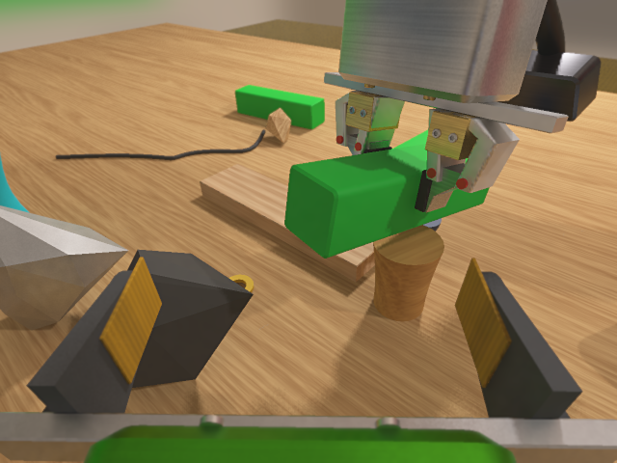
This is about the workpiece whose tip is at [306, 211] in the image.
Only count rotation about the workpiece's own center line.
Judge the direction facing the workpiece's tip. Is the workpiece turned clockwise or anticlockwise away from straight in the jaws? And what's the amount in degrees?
4 deg clockwise
